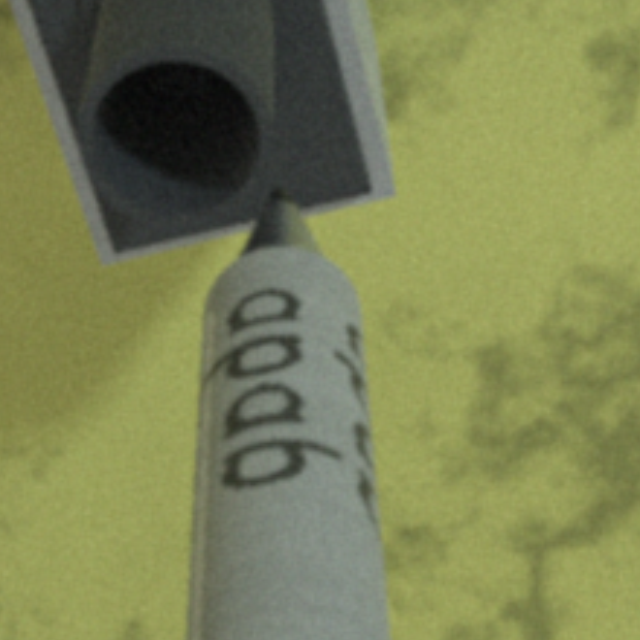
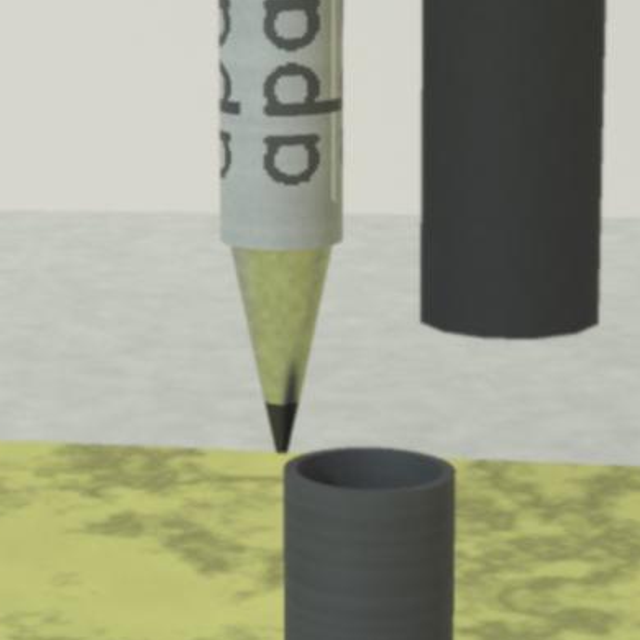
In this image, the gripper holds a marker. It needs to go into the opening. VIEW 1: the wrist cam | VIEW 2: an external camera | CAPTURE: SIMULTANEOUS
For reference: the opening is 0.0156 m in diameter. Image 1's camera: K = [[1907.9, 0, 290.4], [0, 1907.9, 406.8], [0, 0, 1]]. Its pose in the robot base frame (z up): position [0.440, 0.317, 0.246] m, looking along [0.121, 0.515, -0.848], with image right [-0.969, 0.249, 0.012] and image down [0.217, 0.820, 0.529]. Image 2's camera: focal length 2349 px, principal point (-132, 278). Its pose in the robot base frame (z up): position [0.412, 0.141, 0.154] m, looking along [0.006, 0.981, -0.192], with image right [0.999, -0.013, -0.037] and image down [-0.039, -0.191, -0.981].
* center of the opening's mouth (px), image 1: (175, 139)
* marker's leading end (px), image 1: (280, 192)
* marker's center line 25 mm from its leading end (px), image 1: (282, 322)
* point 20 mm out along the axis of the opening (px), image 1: (166, 237)
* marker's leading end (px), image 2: (281, 452)
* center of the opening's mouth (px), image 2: (369, 469)
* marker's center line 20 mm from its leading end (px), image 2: (281, 275)
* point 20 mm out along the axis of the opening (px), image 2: (369, 287)
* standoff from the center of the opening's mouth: 0.2 mm
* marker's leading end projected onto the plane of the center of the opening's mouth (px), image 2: (281, 453)
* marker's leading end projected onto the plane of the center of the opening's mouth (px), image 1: (280, 191)
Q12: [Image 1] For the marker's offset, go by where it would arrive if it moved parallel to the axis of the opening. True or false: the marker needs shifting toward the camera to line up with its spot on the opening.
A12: True
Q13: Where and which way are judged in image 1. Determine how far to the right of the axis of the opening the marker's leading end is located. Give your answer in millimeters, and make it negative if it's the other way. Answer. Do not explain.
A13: 9.9
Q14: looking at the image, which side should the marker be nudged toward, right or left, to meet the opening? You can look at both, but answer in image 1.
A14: left
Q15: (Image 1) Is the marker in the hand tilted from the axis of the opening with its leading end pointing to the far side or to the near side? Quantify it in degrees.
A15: 0°
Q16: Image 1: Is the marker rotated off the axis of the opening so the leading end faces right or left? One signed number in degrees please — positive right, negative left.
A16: 0
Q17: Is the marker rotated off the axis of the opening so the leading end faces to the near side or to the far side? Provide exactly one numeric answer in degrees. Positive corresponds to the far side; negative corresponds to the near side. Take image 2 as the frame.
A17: 0
